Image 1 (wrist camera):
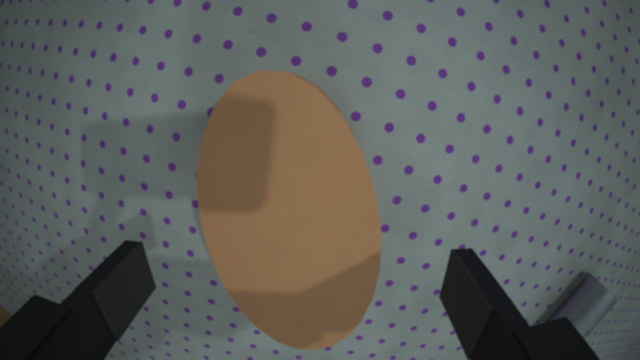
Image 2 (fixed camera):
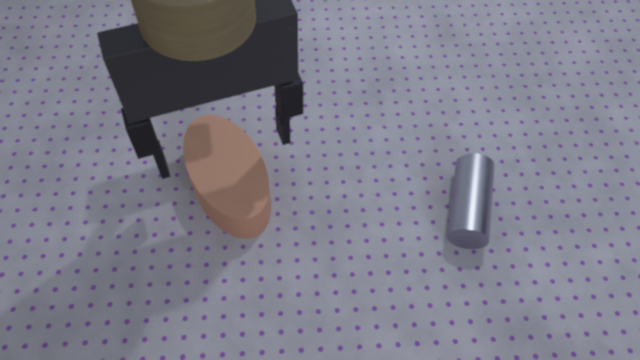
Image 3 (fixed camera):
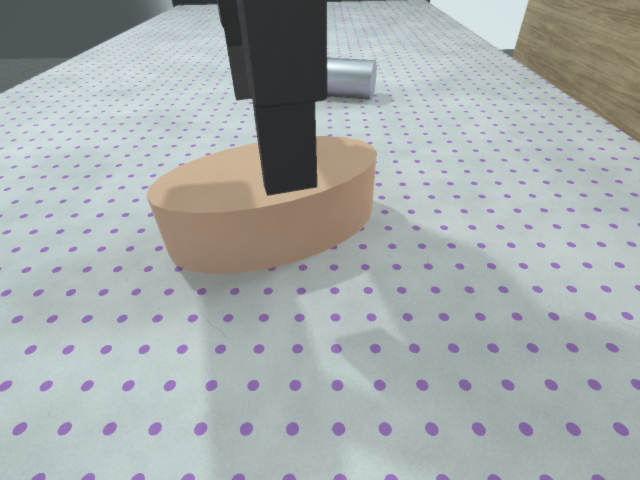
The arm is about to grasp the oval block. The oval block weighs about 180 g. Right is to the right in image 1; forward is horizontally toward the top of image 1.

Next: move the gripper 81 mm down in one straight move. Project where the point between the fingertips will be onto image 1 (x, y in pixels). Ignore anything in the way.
[306, 185]

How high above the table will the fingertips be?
-27 mm

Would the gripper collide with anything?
Yes

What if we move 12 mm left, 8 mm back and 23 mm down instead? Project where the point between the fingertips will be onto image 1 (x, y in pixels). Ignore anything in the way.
[264, 255]

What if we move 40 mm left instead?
[167, 268]

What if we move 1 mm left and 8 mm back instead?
[288, 296]

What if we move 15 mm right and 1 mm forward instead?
[341, 274]
